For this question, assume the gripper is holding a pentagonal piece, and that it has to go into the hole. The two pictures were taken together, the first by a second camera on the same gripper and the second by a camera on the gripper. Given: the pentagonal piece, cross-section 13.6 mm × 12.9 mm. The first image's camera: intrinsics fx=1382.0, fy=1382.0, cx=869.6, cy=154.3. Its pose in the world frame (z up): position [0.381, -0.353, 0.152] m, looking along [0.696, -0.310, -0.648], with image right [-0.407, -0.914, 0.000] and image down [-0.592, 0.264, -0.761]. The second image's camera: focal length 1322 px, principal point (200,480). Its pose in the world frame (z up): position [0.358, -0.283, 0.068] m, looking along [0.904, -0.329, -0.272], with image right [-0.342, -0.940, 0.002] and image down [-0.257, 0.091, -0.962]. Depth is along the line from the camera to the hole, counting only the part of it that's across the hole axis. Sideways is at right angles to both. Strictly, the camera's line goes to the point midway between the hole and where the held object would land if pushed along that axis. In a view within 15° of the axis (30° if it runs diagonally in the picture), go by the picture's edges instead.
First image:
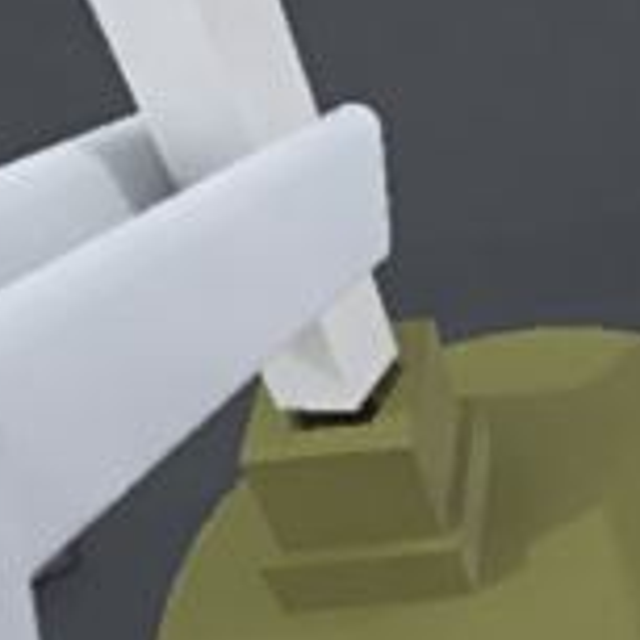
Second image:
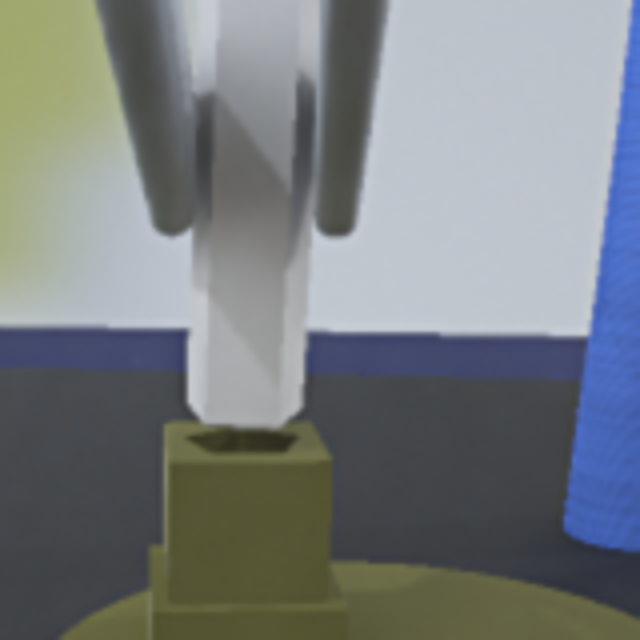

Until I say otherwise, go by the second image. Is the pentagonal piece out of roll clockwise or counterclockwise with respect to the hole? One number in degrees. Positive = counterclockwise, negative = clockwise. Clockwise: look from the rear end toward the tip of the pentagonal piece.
-6.9

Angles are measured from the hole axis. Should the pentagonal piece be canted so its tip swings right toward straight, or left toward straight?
Right

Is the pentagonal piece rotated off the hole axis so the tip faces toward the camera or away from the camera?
Away

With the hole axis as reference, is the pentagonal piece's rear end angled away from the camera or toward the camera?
Toward

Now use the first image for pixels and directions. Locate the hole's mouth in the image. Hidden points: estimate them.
(340,386)

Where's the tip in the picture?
(333,370)

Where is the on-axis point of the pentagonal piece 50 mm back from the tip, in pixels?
(195,23)

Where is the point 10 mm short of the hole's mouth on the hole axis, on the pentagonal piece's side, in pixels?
(317,327)

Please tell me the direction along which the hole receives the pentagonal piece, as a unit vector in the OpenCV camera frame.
[0.00, 0.76, 0.65]

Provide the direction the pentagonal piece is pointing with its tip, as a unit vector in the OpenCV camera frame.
[-0.03, 0.71, 0.70]

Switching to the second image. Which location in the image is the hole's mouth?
(243,440)

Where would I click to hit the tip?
(243,416)

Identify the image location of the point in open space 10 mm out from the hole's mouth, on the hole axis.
(244,357)

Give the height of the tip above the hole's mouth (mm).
3.0 mm

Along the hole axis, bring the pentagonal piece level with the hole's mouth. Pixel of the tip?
(242,440)

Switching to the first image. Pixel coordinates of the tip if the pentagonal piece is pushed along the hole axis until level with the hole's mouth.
(339,387)
